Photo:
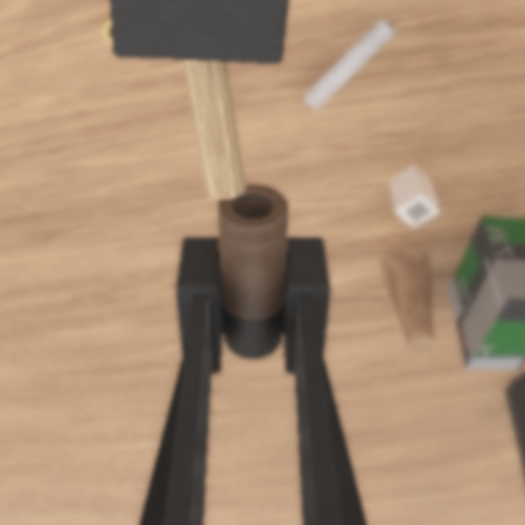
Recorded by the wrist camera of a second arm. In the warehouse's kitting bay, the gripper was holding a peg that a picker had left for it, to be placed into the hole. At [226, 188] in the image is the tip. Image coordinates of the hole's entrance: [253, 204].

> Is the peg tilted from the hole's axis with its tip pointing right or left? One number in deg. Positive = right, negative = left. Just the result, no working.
7

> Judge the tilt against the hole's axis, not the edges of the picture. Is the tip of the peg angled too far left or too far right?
Too far right

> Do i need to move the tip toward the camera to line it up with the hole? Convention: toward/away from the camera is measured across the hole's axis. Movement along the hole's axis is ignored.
no

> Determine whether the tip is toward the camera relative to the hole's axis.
yes

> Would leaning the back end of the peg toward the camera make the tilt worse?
No

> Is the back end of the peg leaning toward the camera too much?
No

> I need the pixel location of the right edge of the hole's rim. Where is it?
[273, 204]

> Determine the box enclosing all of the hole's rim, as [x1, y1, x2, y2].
[232, 191, 273, 217]

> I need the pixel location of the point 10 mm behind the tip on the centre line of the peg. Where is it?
[216, 130]

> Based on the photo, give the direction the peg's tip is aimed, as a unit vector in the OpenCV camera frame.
[0.12, 0.80, 0.59]

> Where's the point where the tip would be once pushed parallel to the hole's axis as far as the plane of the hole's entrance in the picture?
[227, 209]
